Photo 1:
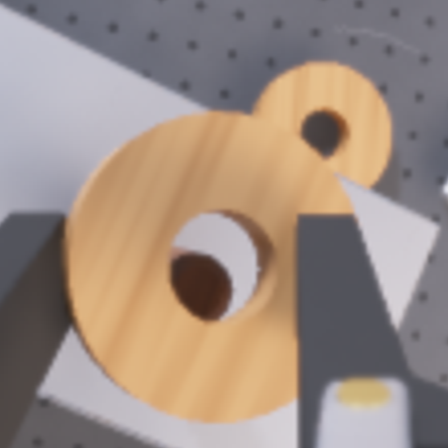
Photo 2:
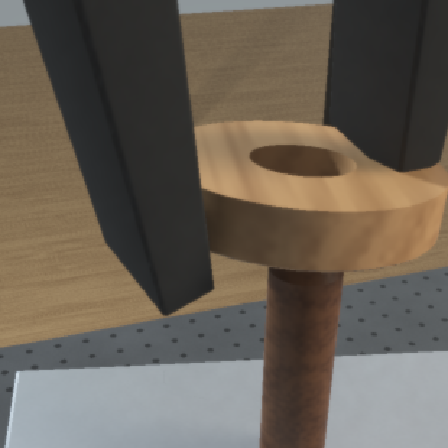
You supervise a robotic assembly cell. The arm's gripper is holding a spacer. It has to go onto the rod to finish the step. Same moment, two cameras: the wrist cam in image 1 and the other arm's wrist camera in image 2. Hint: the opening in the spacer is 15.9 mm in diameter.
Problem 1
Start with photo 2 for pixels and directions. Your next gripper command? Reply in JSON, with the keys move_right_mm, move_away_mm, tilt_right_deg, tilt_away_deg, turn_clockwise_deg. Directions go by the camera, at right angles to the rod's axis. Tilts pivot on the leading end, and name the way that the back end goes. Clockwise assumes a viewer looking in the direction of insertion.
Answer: {"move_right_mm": 2.1, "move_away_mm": -3.3, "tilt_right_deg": -3, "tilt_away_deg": -6, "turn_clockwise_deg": 0}
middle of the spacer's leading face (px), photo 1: (206, 267)
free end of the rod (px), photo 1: (198, 291)
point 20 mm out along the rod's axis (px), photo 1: (225, 304)
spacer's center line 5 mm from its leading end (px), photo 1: (216, 267)
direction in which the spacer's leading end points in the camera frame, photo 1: [-0.36, 0.13, 0.92]
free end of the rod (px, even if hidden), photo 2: (307, 255)
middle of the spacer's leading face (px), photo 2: (296, 214)
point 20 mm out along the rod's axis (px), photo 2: (317, 127)
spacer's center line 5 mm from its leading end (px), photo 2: (299, 183)
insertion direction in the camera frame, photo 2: [-0.03, 0.80, 0.60]
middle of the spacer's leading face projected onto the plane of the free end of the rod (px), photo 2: (294, 244)
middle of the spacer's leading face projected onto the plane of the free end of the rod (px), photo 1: (199, 265)
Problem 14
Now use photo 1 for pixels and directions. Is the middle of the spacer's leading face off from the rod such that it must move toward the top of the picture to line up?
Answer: no
